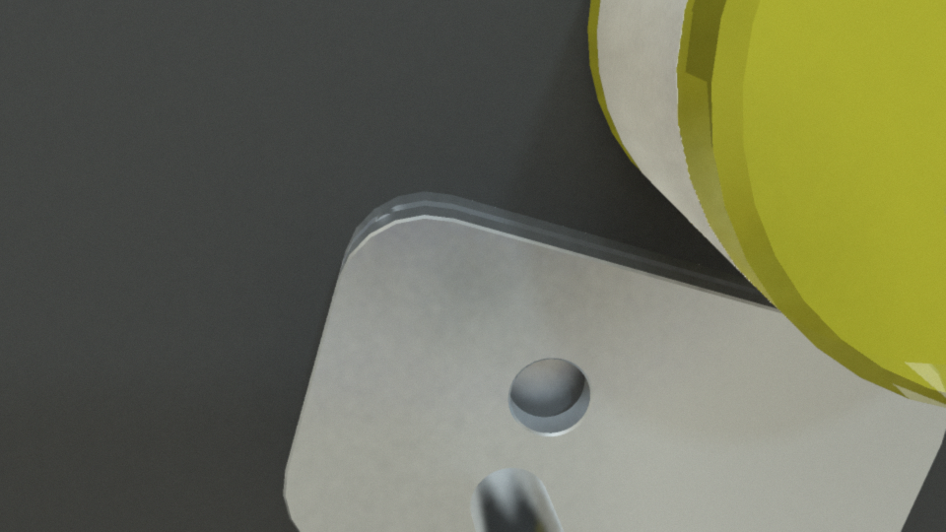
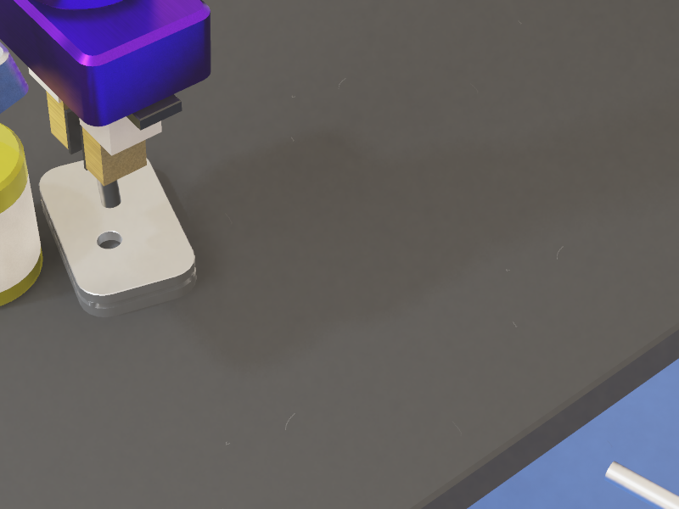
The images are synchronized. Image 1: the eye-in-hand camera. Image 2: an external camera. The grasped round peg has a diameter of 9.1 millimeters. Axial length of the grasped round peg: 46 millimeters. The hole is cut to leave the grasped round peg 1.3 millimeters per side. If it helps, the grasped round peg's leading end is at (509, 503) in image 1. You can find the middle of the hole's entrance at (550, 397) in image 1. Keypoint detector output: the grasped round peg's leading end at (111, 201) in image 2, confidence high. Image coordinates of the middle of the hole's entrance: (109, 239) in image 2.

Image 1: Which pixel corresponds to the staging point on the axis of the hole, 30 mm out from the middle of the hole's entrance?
(580, 502)

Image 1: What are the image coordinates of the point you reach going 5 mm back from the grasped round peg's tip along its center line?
(516, 525)

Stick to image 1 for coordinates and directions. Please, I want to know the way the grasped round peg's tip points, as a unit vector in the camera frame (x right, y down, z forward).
[-0.13, -0.28, 0.95]

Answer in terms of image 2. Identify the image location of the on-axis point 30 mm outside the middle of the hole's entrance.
(103, 193)

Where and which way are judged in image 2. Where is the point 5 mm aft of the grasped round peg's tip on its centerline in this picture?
(109, 193)

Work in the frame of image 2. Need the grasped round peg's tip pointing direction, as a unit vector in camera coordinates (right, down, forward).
[0.05, 0.75, 0.66]

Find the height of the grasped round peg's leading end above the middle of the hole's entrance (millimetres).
31.7

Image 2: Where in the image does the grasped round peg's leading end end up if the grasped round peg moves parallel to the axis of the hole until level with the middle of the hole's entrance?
(117, 250)

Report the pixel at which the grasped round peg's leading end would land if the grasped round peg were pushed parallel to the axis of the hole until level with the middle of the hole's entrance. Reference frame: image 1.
(492, 392)

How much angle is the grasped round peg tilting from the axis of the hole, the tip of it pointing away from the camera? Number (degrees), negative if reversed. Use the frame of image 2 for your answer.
-4.2

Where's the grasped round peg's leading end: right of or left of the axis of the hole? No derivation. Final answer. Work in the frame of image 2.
Right

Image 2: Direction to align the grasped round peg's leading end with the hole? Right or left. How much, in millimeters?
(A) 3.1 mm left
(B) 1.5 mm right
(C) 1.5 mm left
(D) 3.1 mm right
A

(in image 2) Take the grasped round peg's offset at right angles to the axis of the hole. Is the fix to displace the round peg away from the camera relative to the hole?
Yes

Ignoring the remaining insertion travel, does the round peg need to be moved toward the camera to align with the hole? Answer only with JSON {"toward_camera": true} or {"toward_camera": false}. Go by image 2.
{"toward_camera": false}
